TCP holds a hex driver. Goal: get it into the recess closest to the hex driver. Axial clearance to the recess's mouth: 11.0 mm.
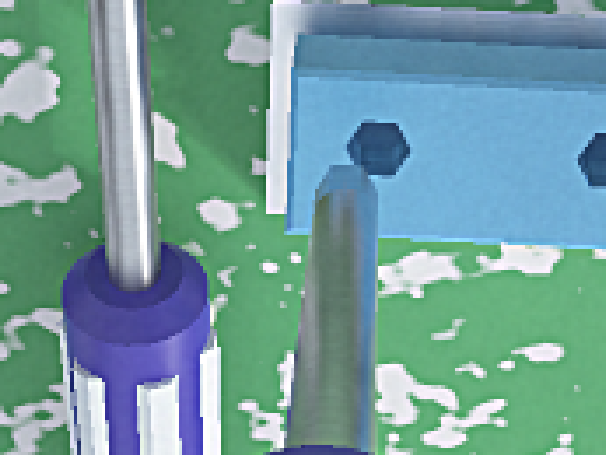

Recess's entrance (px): [378, 148]
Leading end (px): [347, 190]
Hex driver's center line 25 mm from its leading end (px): [341, 270]
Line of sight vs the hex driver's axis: 16.6 degrees
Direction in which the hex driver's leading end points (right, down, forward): [0.05, -0.22, 0.97]
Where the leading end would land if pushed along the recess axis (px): [349, 148]
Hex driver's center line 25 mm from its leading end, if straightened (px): [339, 304]
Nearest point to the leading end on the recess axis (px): [377, 190]

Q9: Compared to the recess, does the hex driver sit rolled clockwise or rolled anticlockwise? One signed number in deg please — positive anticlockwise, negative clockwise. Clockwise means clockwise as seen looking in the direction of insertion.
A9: 2.1

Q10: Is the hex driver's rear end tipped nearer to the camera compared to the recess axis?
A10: Yes

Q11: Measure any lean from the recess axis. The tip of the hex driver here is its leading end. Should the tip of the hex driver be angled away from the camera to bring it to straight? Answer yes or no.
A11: no

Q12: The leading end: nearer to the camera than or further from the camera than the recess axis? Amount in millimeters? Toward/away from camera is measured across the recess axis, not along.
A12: 0.1 mm further
